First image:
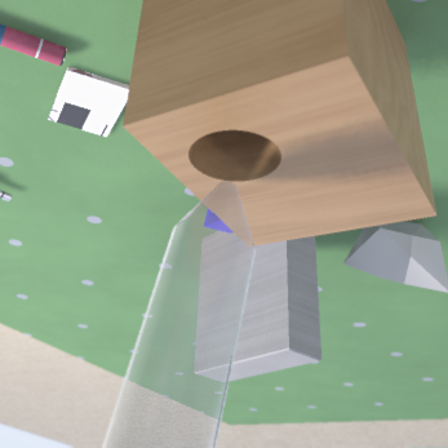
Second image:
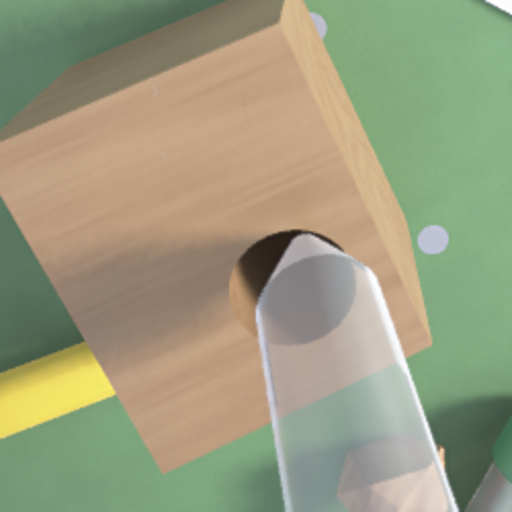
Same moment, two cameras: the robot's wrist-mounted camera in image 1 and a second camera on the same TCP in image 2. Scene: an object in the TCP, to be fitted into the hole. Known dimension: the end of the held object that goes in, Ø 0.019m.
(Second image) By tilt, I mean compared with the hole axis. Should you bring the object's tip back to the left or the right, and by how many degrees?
The right, 9°
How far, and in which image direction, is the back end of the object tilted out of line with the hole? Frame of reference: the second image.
9° to the right
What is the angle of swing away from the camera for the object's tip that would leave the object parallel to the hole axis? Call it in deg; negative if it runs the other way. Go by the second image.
+10
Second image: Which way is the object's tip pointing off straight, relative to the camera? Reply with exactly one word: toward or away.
toward
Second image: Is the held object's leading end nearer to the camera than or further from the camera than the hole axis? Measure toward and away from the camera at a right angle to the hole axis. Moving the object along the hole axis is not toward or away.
Nearer
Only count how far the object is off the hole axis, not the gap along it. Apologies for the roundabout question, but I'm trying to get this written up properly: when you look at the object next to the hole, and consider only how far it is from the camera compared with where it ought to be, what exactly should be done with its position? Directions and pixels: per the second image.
Move it farther from the camera
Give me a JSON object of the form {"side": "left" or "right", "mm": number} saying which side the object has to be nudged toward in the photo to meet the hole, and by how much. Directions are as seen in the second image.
{"side": "left", "mm": 1.4}
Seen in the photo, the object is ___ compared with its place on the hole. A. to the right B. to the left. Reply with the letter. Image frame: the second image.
A
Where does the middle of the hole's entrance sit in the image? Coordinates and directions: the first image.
(234, 157)
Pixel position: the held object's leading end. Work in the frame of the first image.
(227, 187)
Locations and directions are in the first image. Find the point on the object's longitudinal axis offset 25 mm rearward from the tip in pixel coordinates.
(205, 273)
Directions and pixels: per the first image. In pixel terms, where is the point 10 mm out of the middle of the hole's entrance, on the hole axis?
(233, 194)
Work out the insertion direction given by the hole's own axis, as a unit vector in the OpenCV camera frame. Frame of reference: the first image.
[0.12, -0.81, 0.58]
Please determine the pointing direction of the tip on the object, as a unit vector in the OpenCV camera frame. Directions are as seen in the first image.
[0.30, -0.68, 0.67]
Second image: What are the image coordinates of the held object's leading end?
(304, 246)
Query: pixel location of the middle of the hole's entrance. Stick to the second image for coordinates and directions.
(293, 288)
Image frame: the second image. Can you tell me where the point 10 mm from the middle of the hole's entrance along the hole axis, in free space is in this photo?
(291, 315)
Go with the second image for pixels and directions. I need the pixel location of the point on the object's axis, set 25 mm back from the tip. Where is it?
(327, 339)
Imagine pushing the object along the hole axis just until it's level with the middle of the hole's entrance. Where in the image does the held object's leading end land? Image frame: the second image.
(304, 239)
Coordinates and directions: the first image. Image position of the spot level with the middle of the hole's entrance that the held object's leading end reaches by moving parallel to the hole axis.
(228, 177)
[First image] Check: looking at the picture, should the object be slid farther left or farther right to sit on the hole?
Farther right
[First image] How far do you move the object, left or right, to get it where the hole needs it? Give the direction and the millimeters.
1.3 mm right
